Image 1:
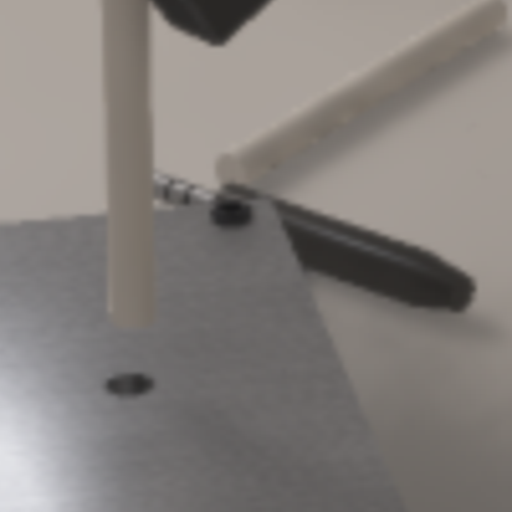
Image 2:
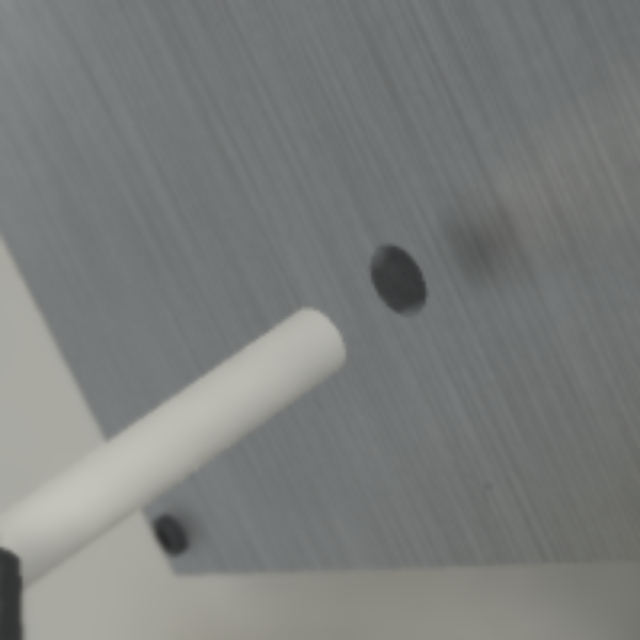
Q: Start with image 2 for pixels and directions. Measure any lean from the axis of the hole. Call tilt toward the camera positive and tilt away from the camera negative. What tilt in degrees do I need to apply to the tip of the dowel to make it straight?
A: +2°
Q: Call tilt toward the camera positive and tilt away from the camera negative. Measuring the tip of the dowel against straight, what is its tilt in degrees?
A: -2°
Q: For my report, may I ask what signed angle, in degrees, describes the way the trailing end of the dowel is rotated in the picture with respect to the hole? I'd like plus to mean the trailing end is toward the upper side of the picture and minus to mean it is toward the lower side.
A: -4°
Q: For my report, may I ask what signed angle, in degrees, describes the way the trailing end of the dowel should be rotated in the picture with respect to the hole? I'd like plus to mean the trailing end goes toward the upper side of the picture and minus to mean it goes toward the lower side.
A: +4°
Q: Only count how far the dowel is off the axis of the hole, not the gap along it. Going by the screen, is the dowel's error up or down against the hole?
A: The error is down on the screen.
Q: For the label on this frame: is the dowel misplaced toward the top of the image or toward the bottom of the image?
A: Bottom
